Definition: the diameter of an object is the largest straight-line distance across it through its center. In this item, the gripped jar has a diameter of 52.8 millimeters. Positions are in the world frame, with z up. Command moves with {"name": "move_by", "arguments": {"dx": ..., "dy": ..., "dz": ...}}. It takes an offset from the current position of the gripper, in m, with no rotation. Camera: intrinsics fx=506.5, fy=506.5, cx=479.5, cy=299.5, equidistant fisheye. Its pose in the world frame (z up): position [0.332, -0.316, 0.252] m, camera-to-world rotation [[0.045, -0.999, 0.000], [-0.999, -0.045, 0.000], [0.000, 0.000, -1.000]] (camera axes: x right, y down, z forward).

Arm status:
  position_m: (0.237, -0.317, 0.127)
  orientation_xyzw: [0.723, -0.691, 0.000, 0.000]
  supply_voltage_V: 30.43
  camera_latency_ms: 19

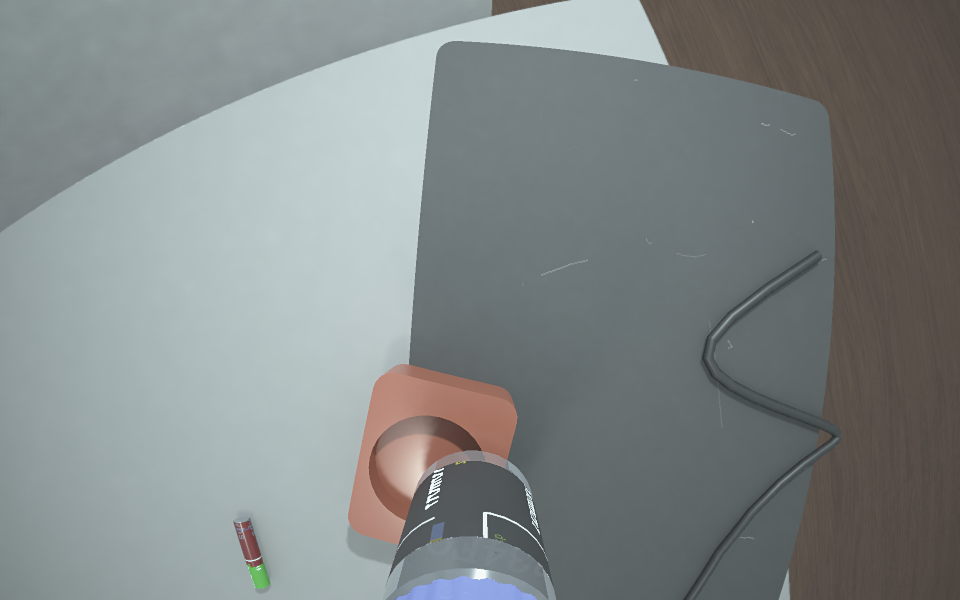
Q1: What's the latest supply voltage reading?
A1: 30.43 V
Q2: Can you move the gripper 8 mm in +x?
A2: {"name": "move_by", "arguments": {"dx": 0.008, "dy": 0.000, "dz": 0.000}}
